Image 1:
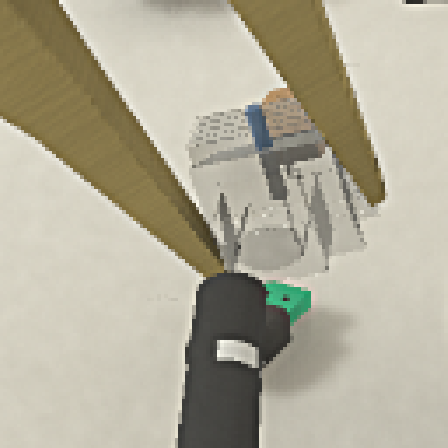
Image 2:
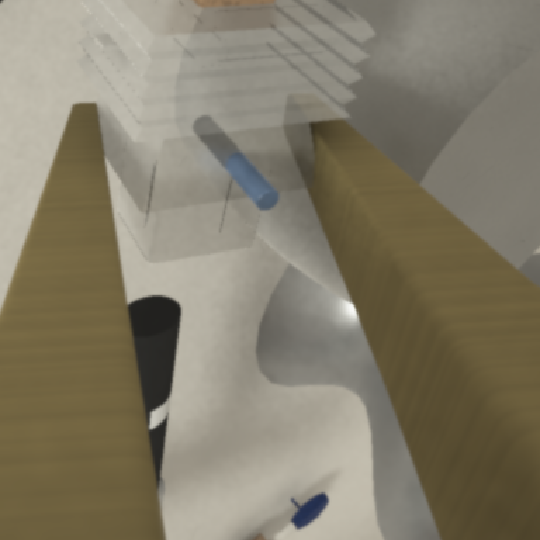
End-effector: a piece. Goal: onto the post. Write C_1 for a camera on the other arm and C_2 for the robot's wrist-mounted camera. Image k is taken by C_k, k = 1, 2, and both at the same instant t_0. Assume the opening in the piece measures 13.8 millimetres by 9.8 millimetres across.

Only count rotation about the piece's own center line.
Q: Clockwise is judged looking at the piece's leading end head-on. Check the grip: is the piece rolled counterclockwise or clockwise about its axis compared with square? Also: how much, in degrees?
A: clockwise, 16°
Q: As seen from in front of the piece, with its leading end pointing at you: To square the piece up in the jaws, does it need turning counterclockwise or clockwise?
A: counterclockwise
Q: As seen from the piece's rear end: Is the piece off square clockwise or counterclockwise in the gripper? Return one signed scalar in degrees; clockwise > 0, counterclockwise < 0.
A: -16
